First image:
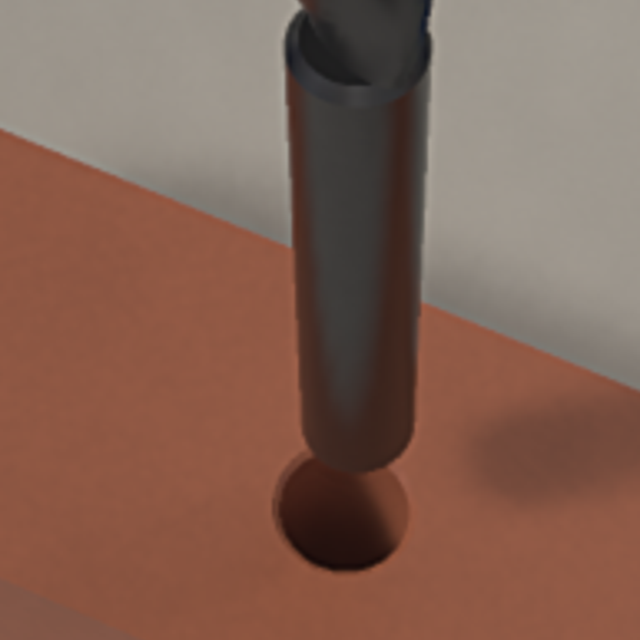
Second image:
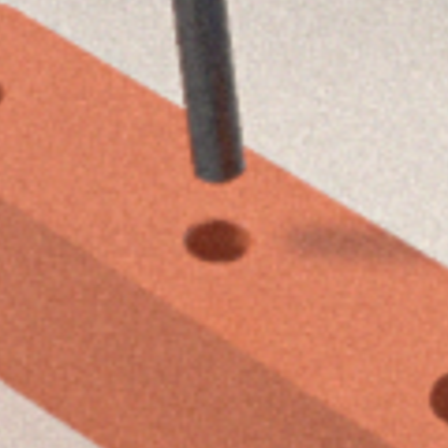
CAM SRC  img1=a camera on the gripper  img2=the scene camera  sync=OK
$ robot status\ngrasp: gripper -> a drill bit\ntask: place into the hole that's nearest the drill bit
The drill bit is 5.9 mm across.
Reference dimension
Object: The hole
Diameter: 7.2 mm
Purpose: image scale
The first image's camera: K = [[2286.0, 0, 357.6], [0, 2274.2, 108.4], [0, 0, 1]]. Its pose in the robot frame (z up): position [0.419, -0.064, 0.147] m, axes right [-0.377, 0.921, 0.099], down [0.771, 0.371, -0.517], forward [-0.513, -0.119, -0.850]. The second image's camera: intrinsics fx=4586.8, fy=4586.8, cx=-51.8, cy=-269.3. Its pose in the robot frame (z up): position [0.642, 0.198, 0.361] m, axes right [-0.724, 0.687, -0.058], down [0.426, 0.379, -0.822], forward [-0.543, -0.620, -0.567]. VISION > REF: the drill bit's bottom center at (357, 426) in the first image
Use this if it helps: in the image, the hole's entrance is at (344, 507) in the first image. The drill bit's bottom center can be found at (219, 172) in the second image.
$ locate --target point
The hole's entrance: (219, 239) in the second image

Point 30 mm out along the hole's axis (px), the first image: (409, 254)
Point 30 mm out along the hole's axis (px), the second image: (212, 24)
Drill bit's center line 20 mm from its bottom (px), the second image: (201, 18)
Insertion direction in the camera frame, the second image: [0.06, 0.82, 0.57]
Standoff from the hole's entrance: 8.7 mm
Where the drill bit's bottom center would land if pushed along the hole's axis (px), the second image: (221, 233)
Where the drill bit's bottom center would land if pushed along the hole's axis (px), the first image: (342, 489)

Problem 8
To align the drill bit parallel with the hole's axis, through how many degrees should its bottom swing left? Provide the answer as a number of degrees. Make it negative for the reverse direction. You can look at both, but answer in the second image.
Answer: 4

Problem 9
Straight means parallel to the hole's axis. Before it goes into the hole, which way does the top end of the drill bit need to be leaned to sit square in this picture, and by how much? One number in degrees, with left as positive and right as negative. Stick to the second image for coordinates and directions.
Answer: -4°

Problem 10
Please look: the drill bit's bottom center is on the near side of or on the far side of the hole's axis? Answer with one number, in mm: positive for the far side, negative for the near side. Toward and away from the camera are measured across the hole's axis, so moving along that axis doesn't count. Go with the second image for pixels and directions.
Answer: 1.1

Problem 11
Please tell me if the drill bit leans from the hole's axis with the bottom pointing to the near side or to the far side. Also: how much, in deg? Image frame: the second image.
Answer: Near side, 5°

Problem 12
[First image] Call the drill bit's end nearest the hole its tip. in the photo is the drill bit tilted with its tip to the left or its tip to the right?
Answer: right

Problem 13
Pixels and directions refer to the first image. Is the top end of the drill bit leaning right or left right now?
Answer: Left
